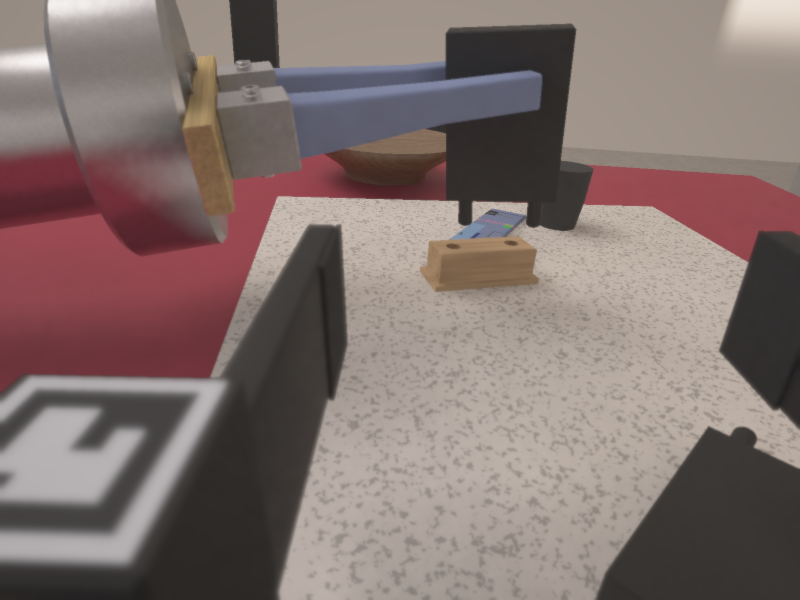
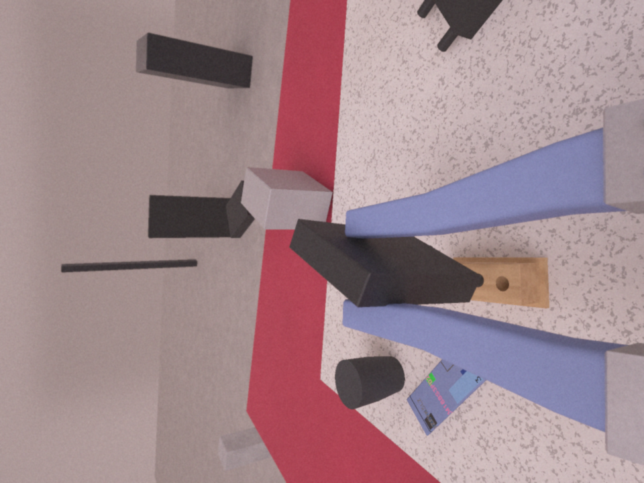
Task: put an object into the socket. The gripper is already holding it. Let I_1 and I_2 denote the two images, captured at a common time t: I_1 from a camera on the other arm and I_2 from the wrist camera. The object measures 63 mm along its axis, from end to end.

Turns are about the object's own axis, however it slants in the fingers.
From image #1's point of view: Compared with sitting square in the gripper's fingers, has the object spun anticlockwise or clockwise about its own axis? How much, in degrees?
26° clockwise
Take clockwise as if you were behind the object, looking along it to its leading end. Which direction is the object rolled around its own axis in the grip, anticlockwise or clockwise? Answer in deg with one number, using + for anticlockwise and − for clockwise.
-26
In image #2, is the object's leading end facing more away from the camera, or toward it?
away
